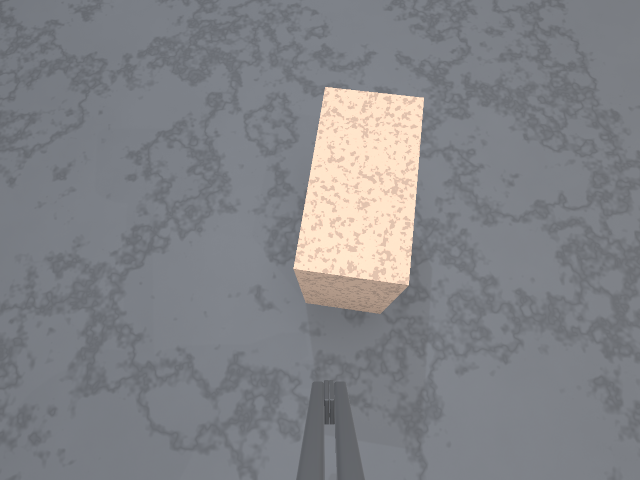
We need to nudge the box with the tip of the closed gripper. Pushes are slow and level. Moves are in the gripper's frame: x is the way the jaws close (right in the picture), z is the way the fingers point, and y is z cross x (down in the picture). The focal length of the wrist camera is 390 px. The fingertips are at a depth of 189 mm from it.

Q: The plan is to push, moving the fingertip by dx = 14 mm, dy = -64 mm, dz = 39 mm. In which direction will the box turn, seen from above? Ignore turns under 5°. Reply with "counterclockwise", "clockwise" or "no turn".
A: no turn

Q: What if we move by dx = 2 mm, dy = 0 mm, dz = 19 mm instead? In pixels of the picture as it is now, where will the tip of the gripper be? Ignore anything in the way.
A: (332, 369)

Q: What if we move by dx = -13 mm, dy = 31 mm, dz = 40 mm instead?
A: (307, 396)

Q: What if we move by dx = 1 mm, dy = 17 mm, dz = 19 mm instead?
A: (331, 397)

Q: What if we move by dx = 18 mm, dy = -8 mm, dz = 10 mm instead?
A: (364, 365)
